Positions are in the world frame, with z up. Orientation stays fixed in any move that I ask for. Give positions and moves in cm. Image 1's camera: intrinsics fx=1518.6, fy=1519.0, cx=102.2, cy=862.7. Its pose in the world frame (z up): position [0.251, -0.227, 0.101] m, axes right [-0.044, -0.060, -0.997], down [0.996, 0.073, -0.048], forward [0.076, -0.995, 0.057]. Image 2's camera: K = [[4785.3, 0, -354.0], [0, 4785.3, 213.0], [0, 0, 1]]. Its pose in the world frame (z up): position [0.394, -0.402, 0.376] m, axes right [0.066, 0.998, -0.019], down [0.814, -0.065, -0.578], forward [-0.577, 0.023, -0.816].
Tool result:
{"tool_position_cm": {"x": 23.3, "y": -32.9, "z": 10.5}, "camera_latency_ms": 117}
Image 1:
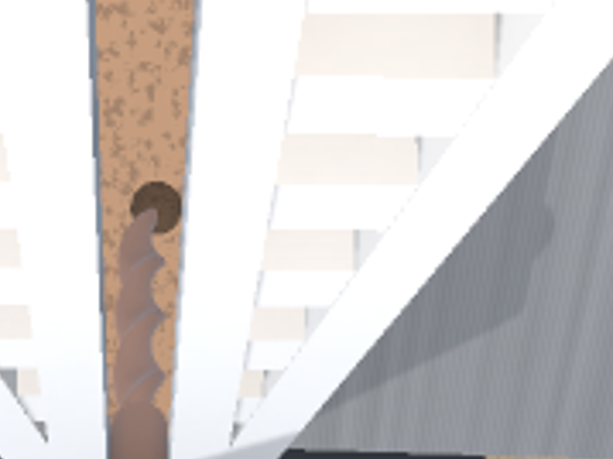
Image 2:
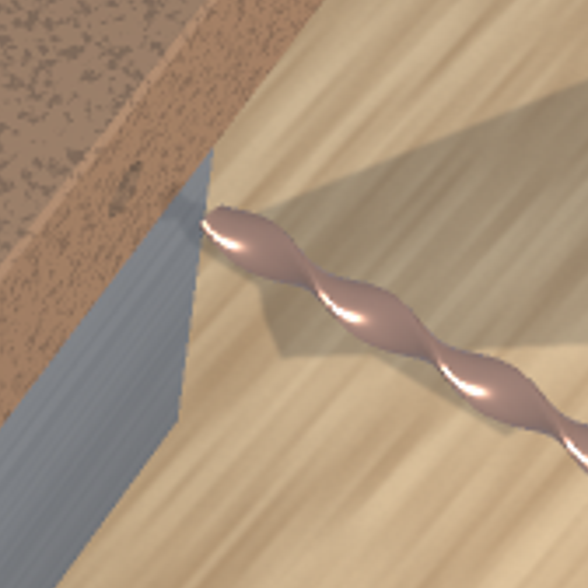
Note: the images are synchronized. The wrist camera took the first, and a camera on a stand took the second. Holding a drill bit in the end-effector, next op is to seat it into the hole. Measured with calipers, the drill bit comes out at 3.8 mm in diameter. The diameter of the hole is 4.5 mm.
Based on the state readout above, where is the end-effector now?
{"x": 23.3, "y": -32.9, "z": 10.5}
